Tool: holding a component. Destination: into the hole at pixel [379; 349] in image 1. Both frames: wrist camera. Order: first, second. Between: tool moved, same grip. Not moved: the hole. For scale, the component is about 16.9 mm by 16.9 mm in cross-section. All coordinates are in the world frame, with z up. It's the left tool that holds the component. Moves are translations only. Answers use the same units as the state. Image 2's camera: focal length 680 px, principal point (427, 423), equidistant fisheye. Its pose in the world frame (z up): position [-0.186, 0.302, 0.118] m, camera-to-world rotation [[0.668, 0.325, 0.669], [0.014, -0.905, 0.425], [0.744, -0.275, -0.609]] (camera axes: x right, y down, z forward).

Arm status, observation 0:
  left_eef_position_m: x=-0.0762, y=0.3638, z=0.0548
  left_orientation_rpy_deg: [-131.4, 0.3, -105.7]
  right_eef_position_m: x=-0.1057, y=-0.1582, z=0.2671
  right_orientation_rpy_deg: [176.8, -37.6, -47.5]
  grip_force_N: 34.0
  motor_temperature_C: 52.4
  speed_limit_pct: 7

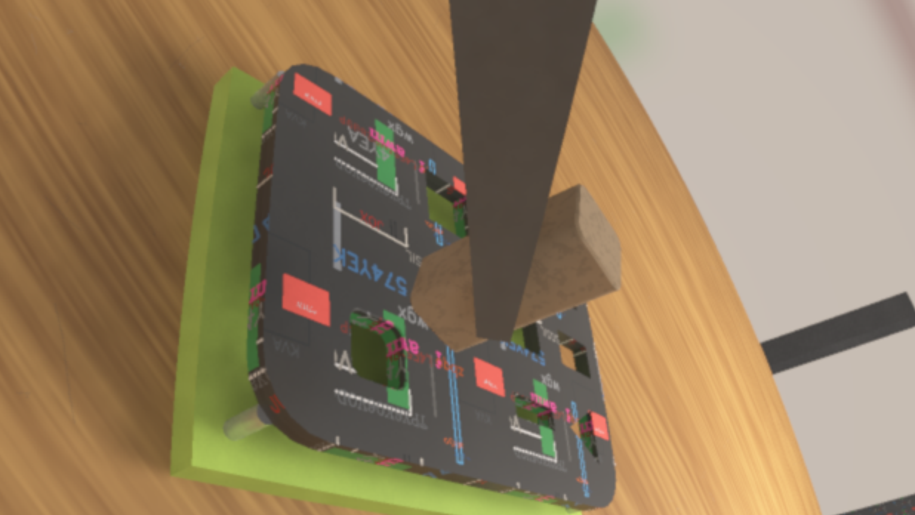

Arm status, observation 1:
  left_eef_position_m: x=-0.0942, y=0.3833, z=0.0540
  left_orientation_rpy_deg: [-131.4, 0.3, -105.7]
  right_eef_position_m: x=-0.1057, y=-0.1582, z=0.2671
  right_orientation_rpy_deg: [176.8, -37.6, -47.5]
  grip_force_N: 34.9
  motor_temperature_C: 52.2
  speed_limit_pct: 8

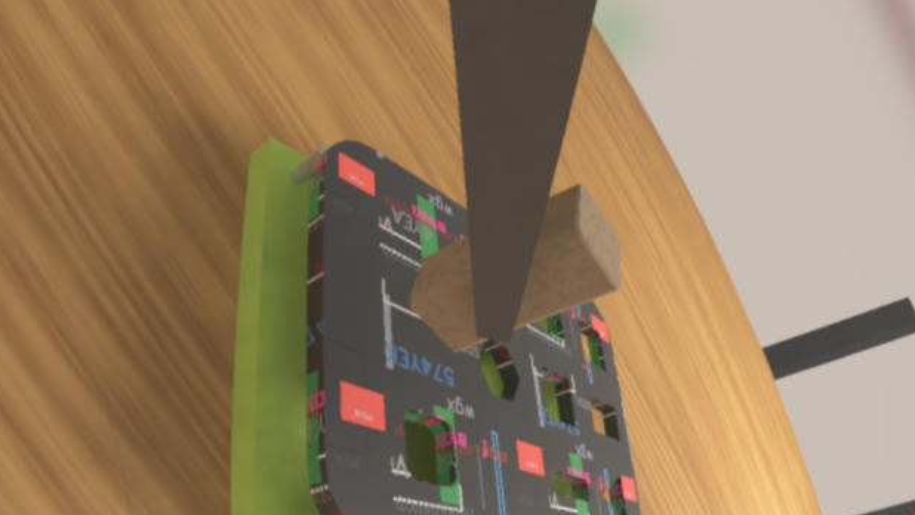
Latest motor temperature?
52.2 C
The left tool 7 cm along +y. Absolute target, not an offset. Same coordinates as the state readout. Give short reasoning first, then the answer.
Now at x=-0.0942, y=0.3833, z=0.0540
Move by x=0.0000, y=0.0700, z=0.0000
x: -0.0942 + 0.0000 = -0.0942
y: 0.3833 + 0.0700 = 0.4533
z: 0.0540 + 0.0000 = 0.0540
=> x=-0.0942, y=0.4533, z=0.0540
